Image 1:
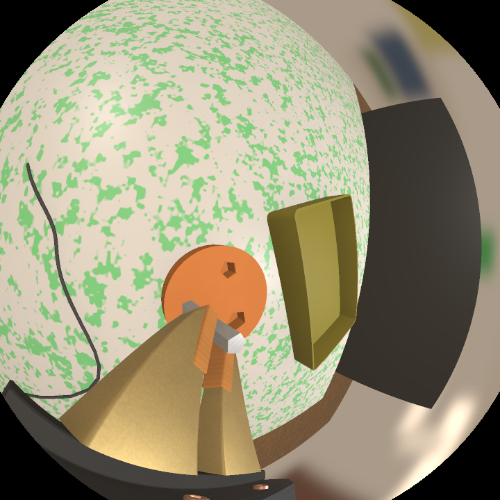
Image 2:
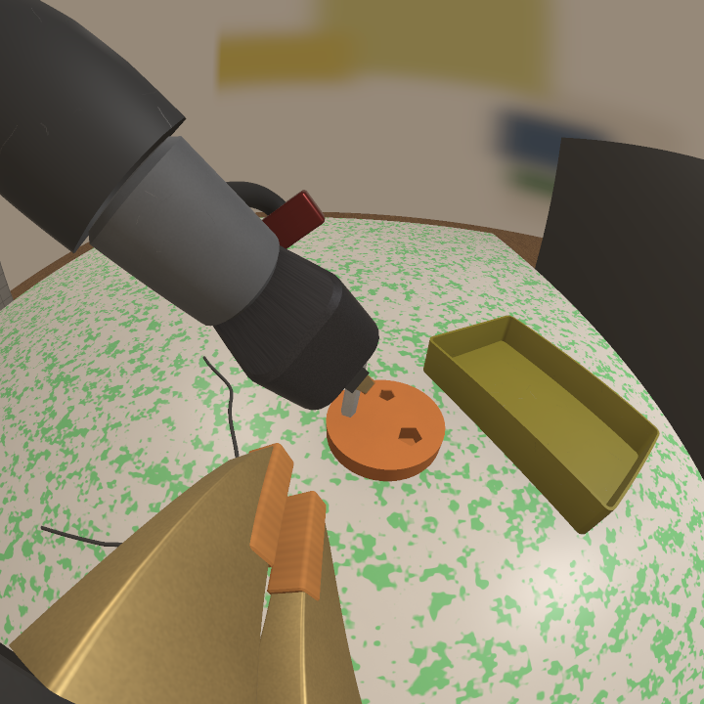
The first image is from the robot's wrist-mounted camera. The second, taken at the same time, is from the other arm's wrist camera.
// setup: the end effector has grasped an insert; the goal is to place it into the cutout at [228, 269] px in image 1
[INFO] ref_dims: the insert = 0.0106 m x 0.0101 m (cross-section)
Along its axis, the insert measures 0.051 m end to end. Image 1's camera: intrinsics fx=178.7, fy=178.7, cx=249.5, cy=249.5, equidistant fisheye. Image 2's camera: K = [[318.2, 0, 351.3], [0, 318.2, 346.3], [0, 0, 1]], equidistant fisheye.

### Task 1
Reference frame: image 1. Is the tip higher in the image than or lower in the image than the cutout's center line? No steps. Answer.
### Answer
lower
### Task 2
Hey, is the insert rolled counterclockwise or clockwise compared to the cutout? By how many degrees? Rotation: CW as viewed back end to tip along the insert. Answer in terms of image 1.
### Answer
counterclockwise, 21 degrees
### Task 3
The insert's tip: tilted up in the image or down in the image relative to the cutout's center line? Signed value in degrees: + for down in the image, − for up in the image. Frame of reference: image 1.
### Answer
+1
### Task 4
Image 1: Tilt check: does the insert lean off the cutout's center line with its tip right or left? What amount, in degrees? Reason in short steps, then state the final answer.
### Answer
Tip at (188, 307)
50 mm back along its center line: (234, 343)
If it were straight, that would be at (222, 349)
The difference has a component of 13.2 px right
At about 2.18 px/mm, that's 13.2 / 2.18 = 6.1 mm
Its back end leans asin(6.1 / 50) = 7° that way, so its tip points left
Answer: left, 7 degrees
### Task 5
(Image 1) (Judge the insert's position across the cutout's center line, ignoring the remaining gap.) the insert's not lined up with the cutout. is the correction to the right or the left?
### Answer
to the right
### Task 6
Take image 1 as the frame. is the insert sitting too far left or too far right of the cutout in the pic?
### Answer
too far left
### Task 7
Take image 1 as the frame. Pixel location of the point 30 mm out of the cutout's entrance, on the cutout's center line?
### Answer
(252, 278)
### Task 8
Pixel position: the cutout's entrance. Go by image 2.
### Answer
(386, 394)
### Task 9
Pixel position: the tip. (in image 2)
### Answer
(347, 412)
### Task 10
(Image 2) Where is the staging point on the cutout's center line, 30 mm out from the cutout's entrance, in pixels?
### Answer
(391, 364)
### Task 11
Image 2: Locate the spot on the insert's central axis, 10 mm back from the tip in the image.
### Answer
(349, 401)
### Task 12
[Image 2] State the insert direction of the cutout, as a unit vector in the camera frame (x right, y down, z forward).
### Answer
[-0.04, 0.82, 0.58]
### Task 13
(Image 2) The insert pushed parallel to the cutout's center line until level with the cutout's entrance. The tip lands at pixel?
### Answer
(347, 418)
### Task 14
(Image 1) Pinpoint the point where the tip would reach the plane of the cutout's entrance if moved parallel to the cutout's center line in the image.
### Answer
(185, 304)
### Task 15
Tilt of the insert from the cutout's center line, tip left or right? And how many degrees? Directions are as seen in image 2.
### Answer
left, 6 degrees
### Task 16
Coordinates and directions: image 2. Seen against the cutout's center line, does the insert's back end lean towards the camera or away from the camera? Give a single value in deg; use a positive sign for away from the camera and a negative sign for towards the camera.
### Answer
+3
